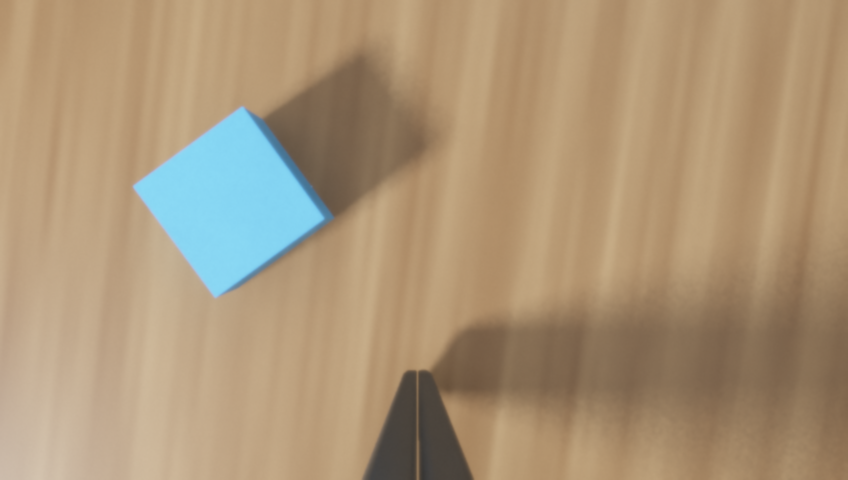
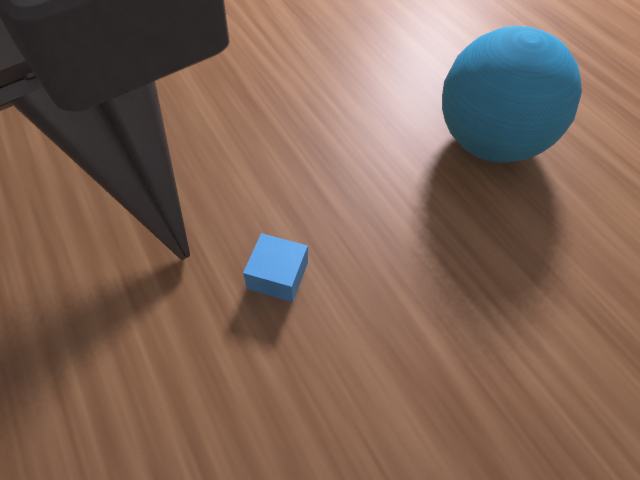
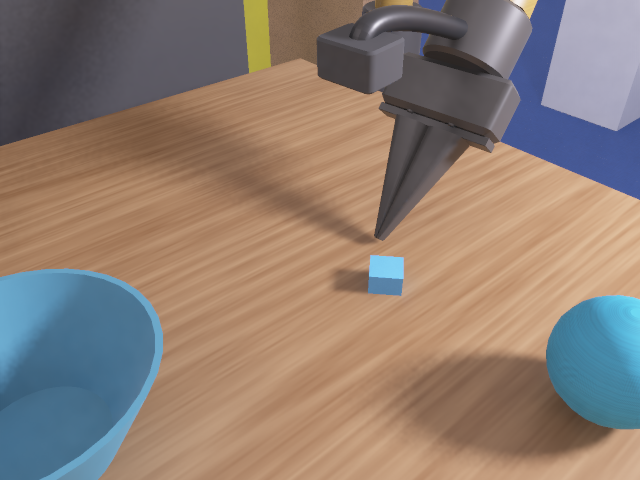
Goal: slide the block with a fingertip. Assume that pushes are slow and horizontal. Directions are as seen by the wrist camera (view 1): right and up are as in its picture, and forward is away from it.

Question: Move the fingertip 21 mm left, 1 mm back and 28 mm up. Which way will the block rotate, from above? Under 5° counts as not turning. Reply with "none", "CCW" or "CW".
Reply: CCW
